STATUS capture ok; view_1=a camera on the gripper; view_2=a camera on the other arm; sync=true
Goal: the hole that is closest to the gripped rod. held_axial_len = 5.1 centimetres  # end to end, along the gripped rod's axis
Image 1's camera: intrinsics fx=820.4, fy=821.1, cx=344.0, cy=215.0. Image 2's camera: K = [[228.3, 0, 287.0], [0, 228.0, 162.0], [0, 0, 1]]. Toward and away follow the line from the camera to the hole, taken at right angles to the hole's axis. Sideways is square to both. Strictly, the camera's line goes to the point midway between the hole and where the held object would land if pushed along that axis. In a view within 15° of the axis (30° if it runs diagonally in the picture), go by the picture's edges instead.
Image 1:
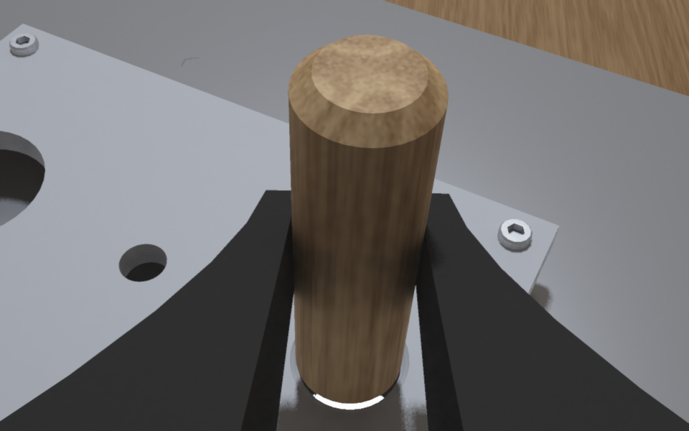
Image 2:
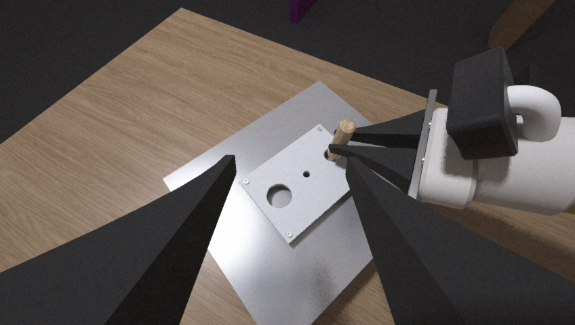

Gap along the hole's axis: 3 mm
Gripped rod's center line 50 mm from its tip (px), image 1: (369, 78)
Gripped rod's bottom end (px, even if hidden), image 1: (348, 362)
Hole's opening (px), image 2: (331, 154)
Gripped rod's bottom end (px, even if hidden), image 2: (333, 154)
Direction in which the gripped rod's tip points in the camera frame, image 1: [-0.03, 0.63, 0.78]

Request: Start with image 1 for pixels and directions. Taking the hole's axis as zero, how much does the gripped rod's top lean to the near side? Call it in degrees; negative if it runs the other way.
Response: 1.7

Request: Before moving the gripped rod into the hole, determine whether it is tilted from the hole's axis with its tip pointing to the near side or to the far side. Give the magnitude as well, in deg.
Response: Far side, 1.7 degrees
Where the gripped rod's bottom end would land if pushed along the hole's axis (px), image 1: (347, 372)

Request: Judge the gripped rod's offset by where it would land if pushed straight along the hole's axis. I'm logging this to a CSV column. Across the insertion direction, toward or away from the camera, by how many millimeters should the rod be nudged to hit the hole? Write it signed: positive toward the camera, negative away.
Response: -2

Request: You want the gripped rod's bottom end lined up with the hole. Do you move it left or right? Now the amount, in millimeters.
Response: 0 mm
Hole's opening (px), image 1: (349, 358)
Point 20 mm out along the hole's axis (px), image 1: (352, 270)
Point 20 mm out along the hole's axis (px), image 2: (335, 144)
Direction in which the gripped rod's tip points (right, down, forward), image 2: [-0.06, 0.46, 0.88]
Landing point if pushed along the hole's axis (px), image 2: (333, 155)
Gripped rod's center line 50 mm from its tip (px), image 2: (348, 125)

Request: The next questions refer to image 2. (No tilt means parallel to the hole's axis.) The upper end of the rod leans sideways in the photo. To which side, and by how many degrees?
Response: Right, 1.7°

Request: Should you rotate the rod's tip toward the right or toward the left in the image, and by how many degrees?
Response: Toward the right, 1.7°

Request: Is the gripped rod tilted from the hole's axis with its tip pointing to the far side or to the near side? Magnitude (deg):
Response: Near side, 1.2 degrees
